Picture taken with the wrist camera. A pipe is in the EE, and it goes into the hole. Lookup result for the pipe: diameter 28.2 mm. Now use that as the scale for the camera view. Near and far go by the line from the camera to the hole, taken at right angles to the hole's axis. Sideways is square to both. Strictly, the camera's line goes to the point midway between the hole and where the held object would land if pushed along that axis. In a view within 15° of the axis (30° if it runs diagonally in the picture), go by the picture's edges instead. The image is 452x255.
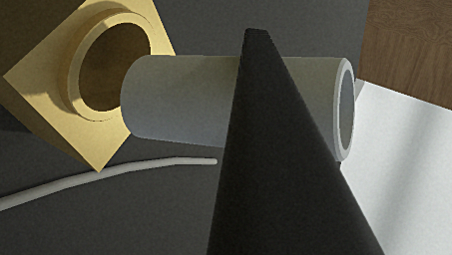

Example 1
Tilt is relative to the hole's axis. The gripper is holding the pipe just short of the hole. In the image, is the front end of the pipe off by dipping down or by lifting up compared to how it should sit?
down

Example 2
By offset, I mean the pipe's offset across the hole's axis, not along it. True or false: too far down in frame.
True

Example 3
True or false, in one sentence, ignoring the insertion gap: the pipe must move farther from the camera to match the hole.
False, it must not move farther from the camera.
